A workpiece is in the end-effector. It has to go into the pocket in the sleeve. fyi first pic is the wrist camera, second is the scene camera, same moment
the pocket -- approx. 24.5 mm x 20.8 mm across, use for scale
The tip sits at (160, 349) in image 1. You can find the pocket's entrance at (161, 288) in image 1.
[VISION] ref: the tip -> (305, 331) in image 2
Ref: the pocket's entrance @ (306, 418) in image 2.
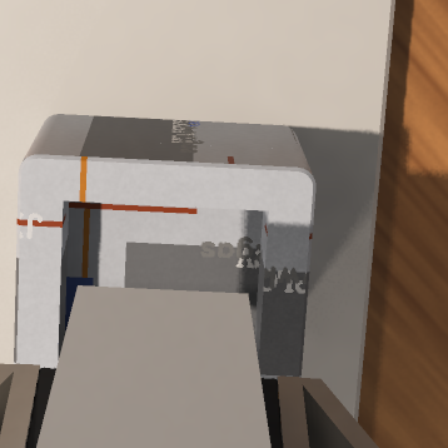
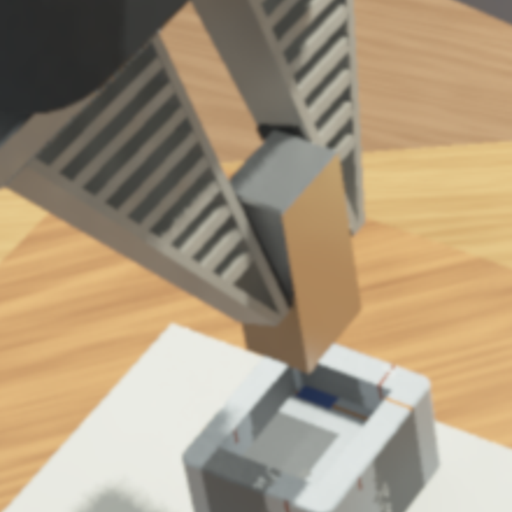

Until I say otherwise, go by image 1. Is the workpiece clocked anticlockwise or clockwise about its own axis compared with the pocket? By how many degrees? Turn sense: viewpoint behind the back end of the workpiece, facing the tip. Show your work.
Across its tip, its midline runs from (81, 345) to (238, 352)
Matched to the pocket, that would run from (81, 345) to (238, 352)
So it's rolled about 0°
=> 0 deg
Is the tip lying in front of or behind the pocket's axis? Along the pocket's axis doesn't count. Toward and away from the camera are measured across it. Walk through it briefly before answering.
Image 1: tip at (160, 349), pocket at (161, 288)
Image 2: tip at (305, 331), pocket at (306, 418)
Let g be the gap along the axis, d the offset away from image 1's camera, and s the offset to the right in image 1
s ≈ 0.1 mm
In image 1 it looks 5.9 mm out along the axis: 0.37 g + 0.93 d = 5.9
In image 2 it looks 14.7 mm out along the axis: 0.68 g + 0.48 d - 0.55 s = 14.7
Solving: g = 23.9 mm, d = -3.2 mm
=> in front
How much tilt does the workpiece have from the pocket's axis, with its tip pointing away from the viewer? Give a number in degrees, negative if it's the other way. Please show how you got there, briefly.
Tip at (160, 349)
10 mm back along its center line: (157, 396)
If it were straight, that would be at (157, 396)
The difference has a component of 0.2 px toward the viewer
At about 10.26 px/mm, that's 0.2 / 10.26 = 0.0 mm
Its back end leans asin(0.0 / 10) = 0° that way
=> 0
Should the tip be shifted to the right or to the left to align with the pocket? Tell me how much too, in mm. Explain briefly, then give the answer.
Tip at (160, 349), pocket at (161, 288)
Gap along the axis ≈ 24.0 mm
Pushed straight in, it lands at (164, 264)
Its miss has a component of 1.1 px to the right
Scale that way ≈ 8.3 px/mm
Offset = 1.1 / 8.3 = 0.1 mm
=> left, 0.1 mm
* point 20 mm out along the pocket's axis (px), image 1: (158, 360)
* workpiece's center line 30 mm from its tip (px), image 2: (284, 209)
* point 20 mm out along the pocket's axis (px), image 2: (293, 341)
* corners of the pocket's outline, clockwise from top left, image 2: (296, 354), (392, 390), (317, 485), (218, 447)
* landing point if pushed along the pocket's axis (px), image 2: (320, 424)
